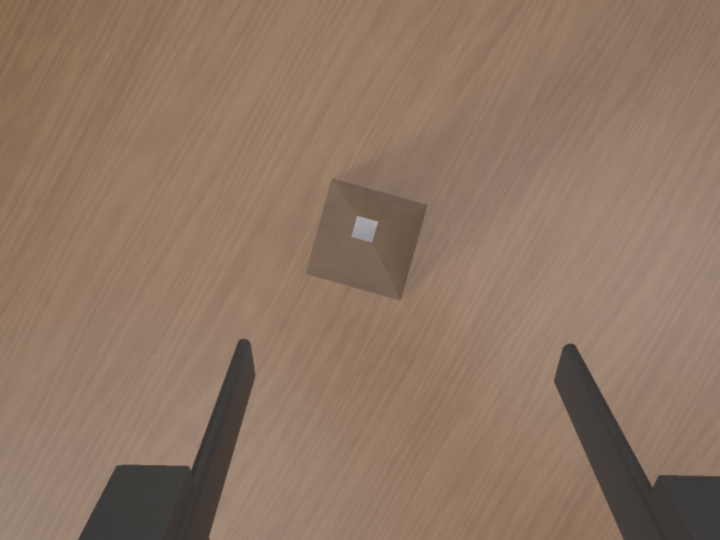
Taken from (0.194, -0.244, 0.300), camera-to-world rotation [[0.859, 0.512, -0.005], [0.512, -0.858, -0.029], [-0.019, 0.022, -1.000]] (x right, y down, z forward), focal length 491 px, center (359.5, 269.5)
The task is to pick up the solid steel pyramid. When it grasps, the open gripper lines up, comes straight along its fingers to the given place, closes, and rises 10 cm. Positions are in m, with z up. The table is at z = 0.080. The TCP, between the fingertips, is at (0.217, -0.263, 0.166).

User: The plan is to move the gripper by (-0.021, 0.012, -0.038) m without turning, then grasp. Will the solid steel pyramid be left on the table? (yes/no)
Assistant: yes

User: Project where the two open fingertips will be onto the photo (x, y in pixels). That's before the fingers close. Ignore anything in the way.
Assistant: (246, 276) and (482, 279)
